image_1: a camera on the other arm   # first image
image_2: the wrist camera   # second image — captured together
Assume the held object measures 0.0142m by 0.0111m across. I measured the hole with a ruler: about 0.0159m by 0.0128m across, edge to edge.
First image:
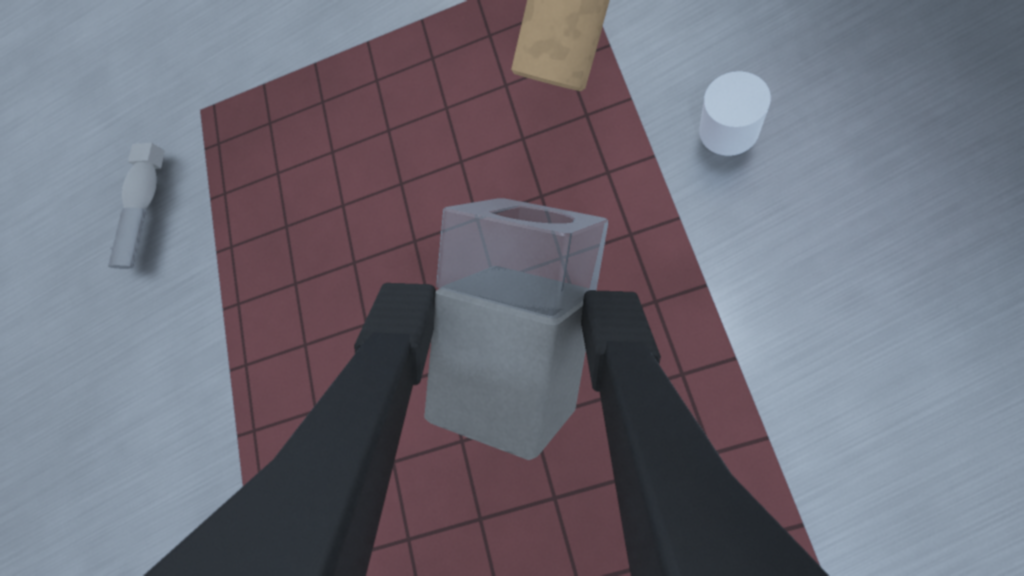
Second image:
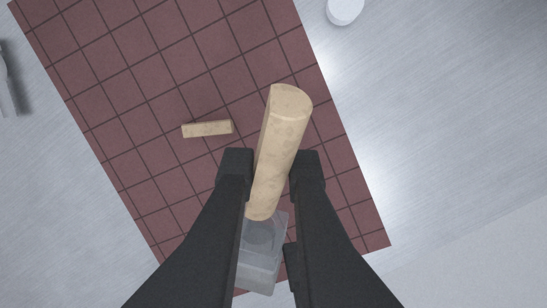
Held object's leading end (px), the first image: x=541, y=80
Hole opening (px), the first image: x=530, y=213
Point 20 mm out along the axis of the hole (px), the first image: x=546, y=96
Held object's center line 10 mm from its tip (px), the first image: x=558, y=13
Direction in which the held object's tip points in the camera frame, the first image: [-0.24, 0.90, 0.37]
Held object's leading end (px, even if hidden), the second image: x=256, y=204
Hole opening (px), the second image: x=257, y=227
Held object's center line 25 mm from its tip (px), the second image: x=268, y=162
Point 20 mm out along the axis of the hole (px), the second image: x=258, y=199
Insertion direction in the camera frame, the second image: [-0.06, 0.71, 0.70]
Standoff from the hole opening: 22.2 mm
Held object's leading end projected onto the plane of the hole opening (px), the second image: x=256, y=235
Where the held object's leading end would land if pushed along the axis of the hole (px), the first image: x=523, y=216

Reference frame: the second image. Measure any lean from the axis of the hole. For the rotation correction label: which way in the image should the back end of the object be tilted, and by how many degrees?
Left, 7.6°

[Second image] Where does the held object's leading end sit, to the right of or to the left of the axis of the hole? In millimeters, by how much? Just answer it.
0.5 mm left

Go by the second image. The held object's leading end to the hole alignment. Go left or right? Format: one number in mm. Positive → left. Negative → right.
-0.5

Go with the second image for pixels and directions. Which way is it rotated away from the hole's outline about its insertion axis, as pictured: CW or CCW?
CCW

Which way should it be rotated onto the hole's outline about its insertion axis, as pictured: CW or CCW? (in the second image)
CW

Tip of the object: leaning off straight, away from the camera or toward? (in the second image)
Away

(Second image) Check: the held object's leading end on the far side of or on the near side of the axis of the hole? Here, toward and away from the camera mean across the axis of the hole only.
Near side

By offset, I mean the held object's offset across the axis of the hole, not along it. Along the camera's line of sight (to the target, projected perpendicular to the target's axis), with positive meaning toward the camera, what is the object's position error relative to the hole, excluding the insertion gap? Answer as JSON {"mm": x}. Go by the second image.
{"mm": 4.0}
